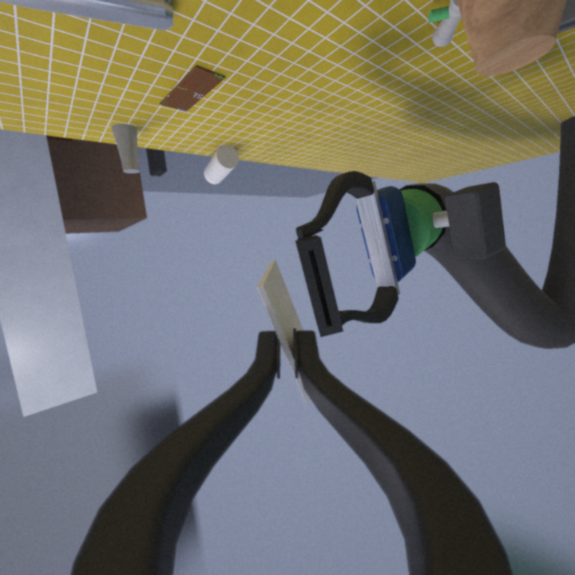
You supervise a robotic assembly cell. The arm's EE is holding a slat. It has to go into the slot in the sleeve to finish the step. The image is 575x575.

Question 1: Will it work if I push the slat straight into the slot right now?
Not yet. Tilt the slat's back end 3.0° to the right, pivoting on its leading end. Roll it 6.0° clockwise, as seen from its back end. Shift the slat 19 mm to the right and 1 mm toward the top of the picture. Then guide it straight in.
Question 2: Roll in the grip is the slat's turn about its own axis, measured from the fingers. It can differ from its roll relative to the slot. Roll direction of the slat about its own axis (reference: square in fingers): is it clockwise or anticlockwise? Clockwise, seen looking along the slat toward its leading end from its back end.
anticlockwise
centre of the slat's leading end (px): (290, 303)
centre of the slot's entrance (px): (320, 289)
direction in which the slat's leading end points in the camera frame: [0.04, -0.25, 0.97]
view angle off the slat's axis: 17.9°
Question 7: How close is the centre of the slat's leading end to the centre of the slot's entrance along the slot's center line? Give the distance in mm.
Unclear from nearly end-on: probably 10 to 29 mm. A side view would settle it.
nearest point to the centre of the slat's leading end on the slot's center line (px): (326, 300)
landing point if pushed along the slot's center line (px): (289, 291)
